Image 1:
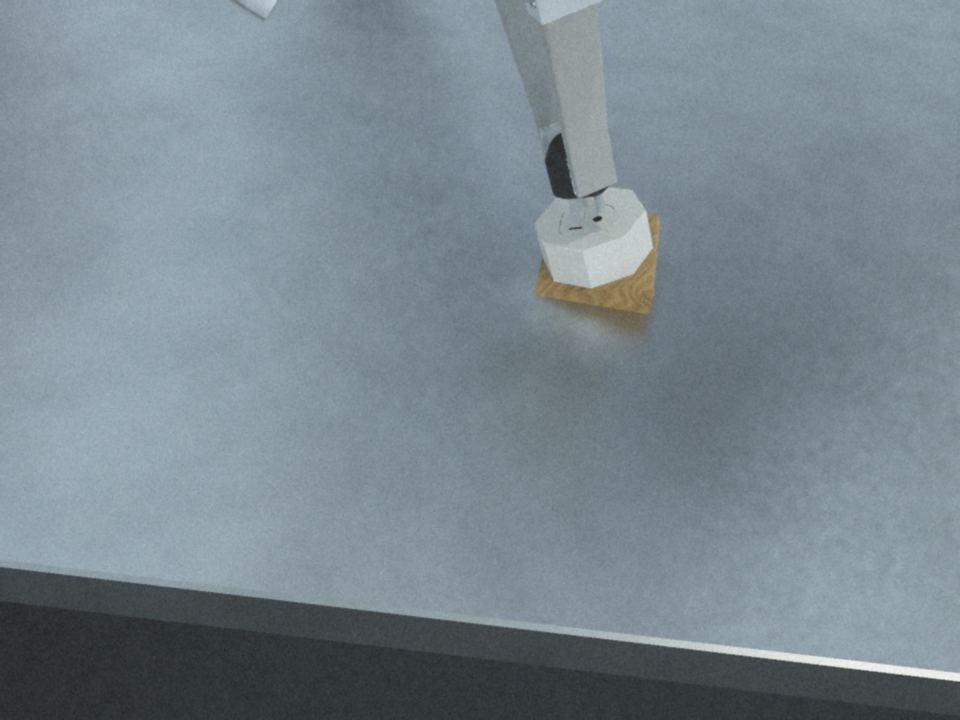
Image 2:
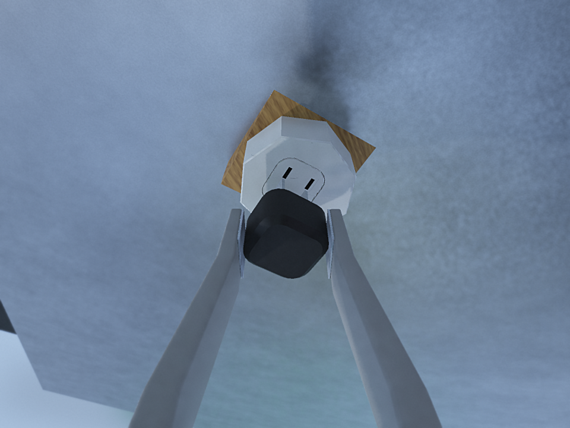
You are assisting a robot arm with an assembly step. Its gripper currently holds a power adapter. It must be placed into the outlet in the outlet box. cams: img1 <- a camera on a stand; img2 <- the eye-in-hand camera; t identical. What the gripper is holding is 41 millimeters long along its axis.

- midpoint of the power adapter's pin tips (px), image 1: (590, 211)
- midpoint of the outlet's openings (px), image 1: (586, 220)
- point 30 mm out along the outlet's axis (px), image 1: (575, 171)
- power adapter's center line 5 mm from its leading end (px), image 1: (588, 203)
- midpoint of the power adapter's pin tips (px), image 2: (285, 196)
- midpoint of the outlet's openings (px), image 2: (293, 186)
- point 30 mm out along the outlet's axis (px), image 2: (294, 223)
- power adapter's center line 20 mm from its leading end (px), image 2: (285, 221)
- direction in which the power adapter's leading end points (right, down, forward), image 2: [0.00, -0.59, 0.81]
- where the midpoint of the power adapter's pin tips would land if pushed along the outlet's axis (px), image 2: (285, 189)
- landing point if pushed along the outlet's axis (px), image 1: (592, 221)
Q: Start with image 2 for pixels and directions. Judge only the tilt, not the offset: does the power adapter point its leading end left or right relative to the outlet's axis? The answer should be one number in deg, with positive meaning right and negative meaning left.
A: 0.0
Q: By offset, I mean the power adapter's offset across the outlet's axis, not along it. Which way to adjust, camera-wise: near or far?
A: Near.
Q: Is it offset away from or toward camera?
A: Away
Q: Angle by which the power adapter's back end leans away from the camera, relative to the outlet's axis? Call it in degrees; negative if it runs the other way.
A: 0.0
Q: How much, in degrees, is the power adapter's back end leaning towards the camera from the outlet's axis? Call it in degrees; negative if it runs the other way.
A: 0.0
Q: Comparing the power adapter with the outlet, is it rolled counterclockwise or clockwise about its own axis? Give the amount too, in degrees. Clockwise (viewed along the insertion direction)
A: 1.2 degrees clockwise
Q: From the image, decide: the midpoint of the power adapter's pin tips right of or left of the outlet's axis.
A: left
